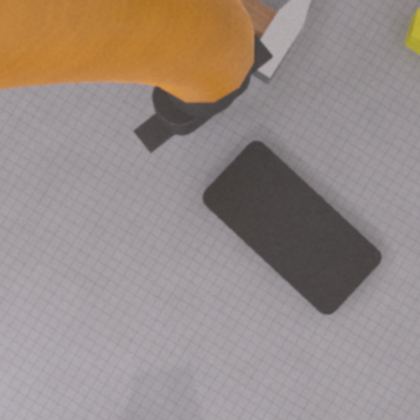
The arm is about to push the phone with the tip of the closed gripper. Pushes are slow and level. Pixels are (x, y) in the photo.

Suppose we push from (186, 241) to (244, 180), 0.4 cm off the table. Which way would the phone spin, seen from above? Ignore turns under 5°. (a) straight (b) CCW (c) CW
c
